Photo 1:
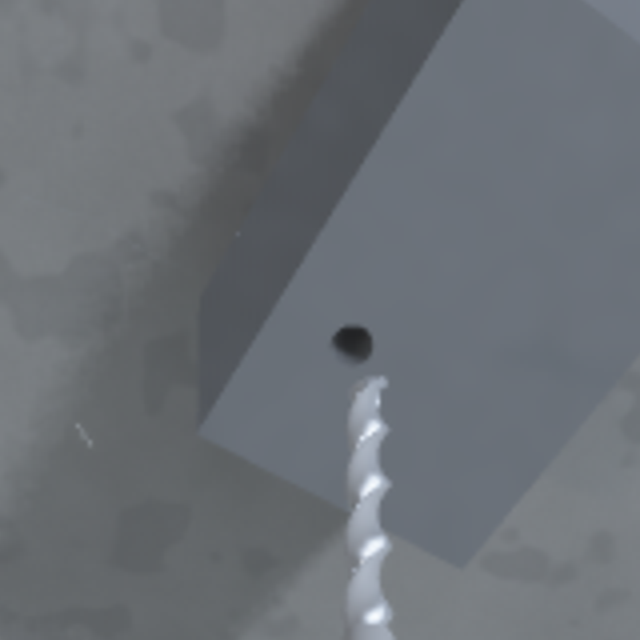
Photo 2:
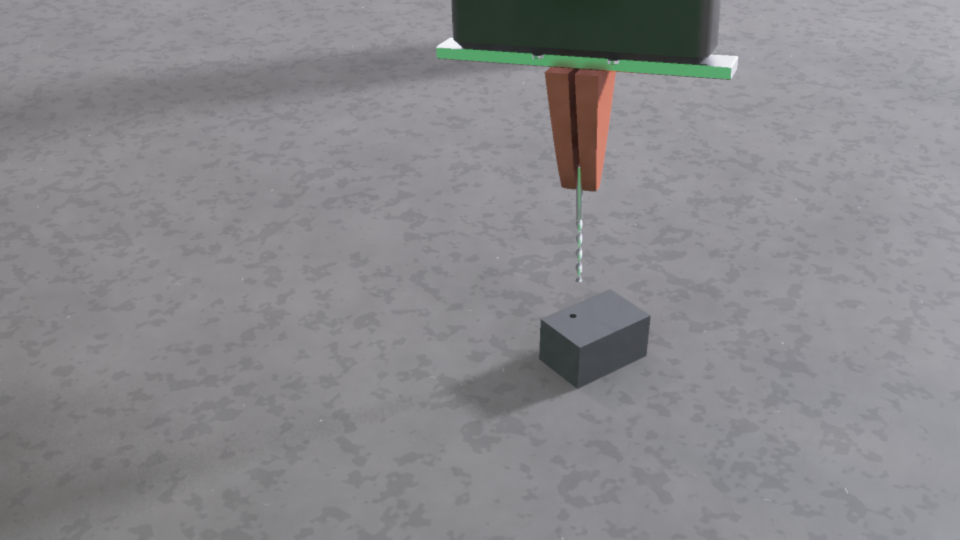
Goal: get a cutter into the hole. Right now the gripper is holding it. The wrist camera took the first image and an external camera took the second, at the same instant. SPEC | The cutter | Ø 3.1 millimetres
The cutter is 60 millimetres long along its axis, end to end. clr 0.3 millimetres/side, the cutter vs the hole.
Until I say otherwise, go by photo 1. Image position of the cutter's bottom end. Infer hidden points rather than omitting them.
x=368, y=386

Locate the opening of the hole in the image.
x=352, y=345

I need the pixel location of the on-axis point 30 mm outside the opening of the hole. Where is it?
x=376, y=557

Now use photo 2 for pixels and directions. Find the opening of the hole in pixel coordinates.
x=572, y=316

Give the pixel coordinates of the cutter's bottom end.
x=578, y=281

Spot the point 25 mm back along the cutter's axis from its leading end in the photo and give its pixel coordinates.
x=579, y=234

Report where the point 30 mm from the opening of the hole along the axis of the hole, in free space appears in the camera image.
x=575, y=264

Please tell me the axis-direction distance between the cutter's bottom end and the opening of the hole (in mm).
16.9 mm

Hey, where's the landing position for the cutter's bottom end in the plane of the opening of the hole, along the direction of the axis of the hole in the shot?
x=576, y=309

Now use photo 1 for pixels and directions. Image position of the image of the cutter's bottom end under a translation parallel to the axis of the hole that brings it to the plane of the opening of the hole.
x=354, y=278

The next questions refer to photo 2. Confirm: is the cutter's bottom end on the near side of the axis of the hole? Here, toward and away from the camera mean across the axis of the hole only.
No

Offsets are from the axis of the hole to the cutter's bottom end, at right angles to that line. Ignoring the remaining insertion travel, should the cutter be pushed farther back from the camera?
No.

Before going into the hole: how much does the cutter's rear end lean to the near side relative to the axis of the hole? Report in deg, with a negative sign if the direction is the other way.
-5

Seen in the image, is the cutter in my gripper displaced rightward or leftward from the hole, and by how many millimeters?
Rightward, 1.7 mm

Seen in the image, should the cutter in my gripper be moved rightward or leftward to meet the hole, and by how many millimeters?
Leftward, 1.7 mm

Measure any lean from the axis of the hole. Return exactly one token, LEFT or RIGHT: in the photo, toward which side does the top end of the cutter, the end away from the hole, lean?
LEFT

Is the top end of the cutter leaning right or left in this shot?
Left.

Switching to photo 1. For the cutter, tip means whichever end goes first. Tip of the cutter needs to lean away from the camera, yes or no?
No
